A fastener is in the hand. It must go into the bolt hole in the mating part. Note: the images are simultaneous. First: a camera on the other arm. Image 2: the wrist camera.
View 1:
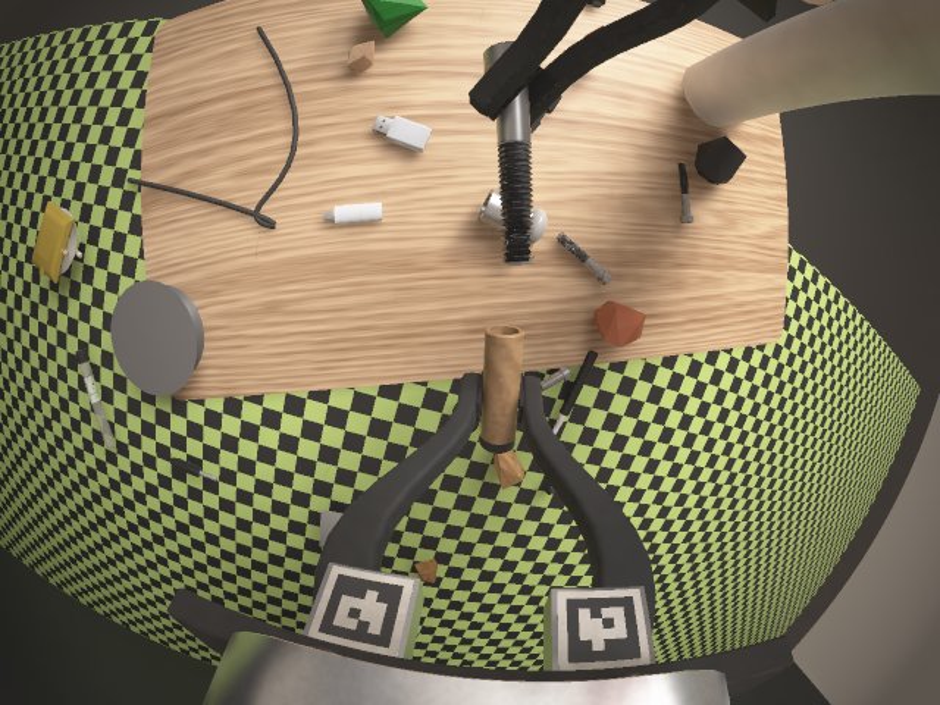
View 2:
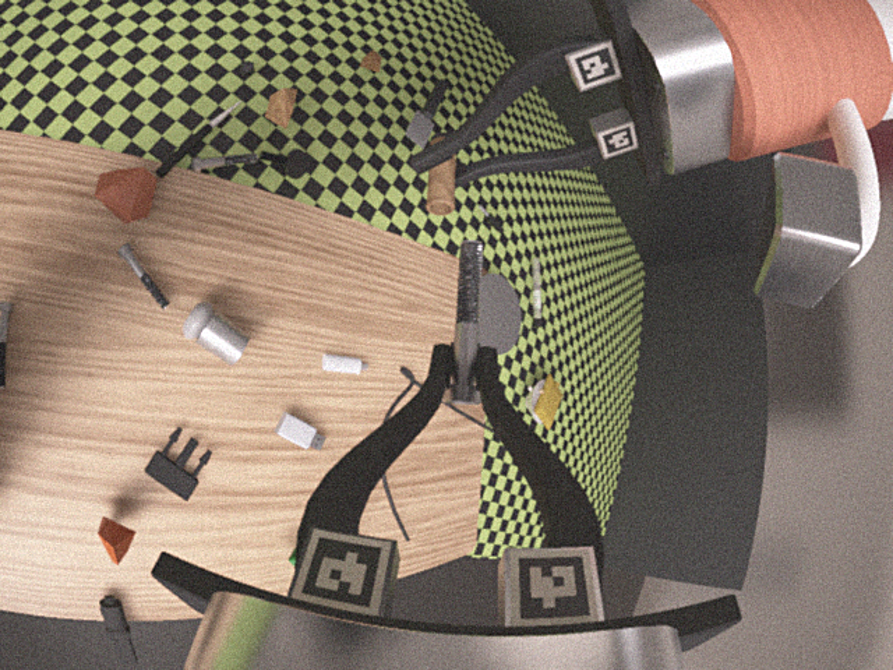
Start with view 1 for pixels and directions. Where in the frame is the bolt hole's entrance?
(504, 330)
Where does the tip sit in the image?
(517, 264)
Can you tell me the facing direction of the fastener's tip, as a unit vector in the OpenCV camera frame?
[0.03, 0.97, 0.25]
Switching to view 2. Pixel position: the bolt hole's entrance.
(440, 208)
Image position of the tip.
(471, 244)
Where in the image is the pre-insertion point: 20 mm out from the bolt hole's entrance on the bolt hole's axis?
(438, 254)
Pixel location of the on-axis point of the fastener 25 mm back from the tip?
(467, 316)
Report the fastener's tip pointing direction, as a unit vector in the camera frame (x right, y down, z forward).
[0.07, -0.99, 0.15]
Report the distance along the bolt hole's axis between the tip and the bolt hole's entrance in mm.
20.4 mm
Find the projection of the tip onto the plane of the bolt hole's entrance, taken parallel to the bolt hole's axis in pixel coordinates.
(471, 195)
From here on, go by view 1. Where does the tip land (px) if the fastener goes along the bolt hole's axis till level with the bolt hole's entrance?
(512, 348)
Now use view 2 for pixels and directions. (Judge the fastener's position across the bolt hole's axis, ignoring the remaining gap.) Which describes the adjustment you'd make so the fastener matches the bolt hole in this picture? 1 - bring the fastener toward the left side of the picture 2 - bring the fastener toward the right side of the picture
1
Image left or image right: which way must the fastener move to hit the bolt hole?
Image left
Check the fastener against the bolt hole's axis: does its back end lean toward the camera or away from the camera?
Away
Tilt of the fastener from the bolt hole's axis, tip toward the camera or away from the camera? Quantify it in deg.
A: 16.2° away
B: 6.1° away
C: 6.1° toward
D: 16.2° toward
C
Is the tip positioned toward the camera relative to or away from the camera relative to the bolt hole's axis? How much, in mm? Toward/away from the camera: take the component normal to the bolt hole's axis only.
9.3 mm toward
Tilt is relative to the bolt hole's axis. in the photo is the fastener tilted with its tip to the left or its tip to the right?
right
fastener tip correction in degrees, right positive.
-2.9
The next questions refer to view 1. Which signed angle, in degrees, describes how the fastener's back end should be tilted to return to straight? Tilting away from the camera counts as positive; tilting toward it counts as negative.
-5.5°
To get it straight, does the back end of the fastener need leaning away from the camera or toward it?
Toward the camera
